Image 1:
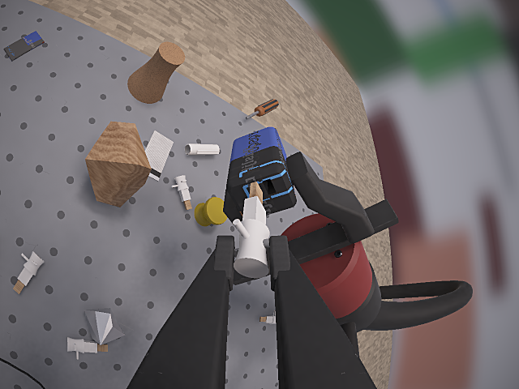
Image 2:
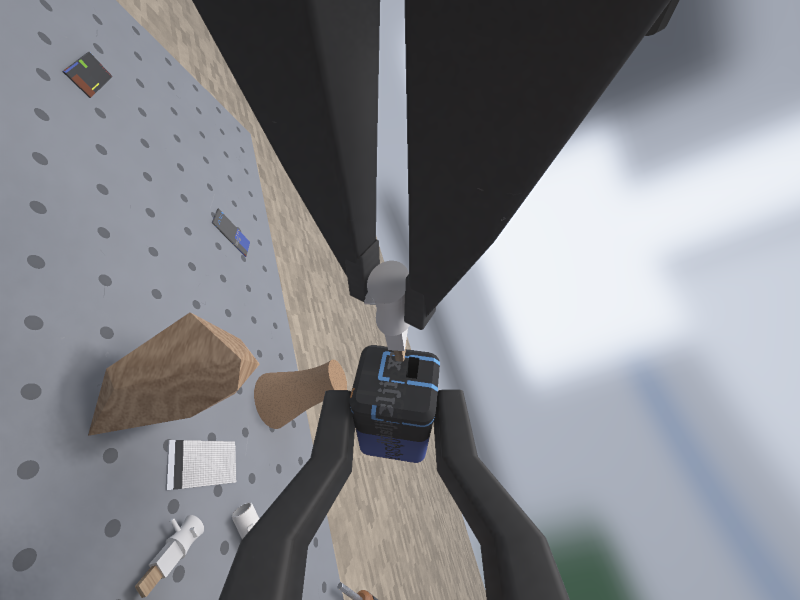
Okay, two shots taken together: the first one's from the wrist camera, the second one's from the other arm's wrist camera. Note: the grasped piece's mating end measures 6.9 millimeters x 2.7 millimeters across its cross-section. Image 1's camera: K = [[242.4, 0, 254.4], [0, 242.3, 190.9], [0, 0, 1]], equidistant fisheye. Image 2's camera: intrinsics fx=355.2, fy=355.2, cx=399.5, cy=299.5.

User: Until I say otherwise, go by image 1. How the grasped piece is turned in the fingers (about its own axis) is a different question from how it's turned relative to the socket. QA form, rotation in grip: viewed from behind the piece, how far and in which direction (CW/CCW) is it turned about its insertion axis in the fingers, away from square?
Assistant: 23.2° CCW
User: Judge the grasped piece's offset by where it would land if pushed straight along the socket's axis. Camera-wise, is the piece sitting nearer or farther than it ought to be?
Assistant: nearer
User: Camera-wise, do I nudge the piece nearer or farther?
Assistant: farther
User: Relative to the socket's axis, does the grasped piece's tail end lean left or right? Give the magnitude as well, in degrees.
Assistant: 3.6 degrees left
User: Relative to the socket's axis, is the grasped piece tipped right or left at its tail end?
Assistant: left
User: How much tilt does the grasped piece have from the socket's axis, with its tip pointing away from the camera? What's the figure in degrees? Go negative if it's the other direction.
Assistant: -5.9
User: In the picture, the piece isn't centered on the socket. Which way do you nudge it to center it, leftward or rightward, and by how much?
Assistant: Rightward, 5.3 mm
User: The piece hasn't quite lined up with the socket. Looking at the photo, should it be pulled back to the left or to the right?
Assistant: It should be pulled back to the right.
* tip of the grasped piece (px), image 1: x=256, y=188
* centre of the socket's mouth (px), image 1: x=269, y=187
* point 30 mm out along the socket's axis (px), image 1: x=273, y=239
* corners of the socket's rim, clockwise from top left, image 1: x=262, y=181, x=270, y=178, x=276, y=192, x=268, y=195
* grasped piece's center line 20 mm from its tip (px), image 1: x=254, y=225
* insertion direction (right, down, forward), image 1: [-0.01, -0.60, 0.80]
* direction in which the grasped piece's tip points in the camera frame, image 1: [0.05, -0.68, 0.73]
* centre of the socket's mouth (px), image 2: x=412, y=367
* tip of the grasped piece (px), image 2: x=401, y=352
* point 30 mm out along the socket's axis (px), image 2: x=417, y=311
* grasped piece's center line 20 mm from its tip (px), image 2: x=395, y=319
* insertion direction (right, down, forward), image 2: [-0.02, 0.64, 0.77]
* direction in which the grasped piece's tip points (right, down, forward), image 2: [0.09, 0.59, 0.80]
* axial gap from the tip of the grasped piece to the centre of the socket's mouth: 2.8 mm
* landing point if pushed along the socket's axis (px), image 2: x=401, y=356
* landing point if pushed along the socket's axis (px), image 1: x=256, y=184
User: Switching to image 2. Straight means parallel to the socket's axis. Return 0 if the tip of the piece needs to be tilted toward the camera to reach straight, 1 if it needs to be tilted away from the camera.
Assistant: 0
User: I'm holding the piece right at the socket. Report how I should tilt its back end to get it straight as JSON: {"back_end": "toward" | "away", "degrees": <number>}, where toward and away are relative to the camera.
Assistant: {"back_end": "away", "degrees": 4.0}
